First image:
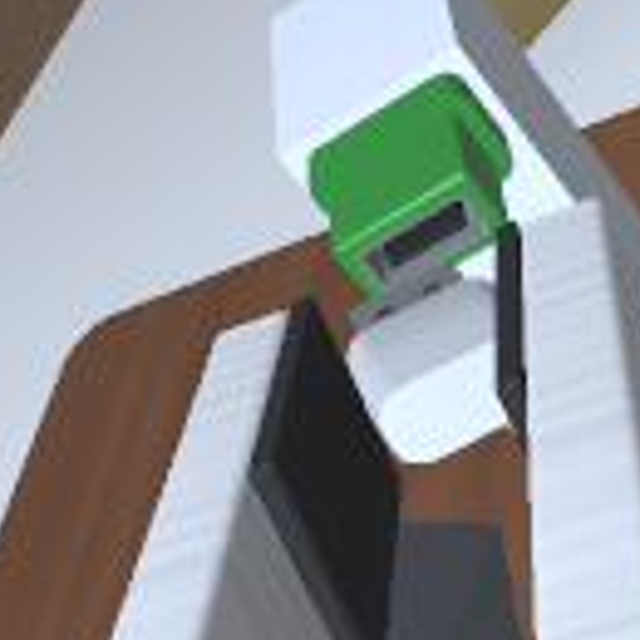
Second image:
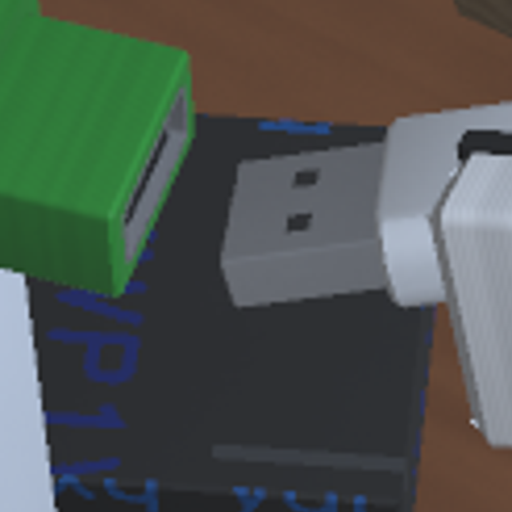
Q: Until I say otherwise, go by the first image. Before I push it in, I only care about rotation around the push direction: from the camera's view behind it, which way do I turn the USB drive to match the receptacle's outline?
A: Counterclockwise
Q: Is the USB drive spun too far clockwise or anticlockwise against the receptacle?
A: clockwise
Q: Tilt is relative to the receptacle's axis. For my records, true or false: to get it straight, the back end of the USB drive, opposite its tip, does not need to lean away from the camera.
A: False
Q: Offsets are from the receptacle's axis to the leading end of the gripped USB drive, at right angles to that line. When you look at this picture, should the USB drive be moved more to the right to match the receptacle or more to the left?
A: right
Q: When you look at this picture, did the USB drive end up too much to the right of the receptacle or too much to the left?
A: left
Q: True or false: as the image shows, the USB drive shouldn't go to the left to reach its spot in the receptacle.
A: True
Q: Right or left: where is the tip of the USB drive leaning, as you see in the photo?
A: left
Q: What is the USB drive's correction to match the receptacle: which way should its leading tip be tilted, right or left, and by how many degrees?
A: Right, 8 degrees
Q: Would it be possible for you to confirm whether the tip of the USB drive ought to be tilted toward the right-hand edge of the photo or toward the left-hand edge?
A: It ought to be tilted toward the right-hand edge.
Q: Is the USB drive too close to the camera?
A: No.
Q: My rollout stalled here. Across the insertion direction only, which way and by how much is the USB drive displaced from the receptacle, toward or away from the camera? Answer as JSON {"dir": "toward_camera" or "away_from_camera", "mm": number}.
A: {"dir": "away_from_camera", "mm": 2.0}
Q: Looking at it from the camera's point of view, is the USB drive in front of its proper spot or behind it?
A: behind
